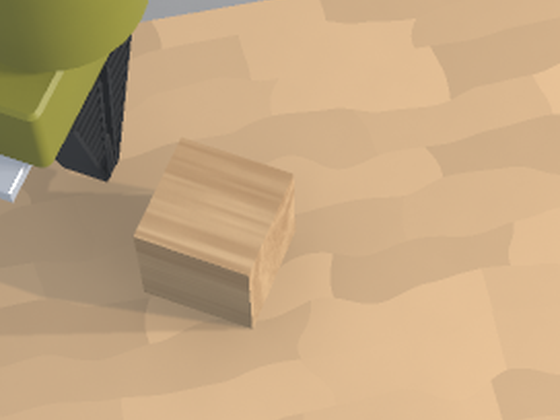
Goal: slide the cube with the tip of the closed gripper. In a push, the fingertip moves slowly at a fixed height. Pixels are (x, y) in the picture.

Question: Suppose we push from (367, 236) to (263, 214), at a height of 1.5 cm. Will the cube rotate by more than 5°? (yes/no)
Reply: yes

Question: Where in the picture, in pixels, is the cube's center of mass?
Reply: (217, 234)
